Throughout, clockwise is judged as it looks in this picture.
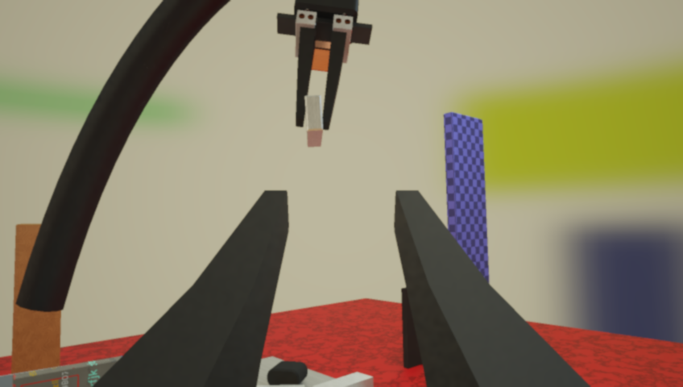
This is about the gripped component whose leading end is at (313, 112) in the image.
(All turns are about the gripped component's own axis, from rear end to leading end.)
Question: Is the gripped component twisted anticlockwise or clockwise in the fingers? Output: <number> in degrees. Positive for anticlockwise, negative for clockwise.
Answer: 9.7
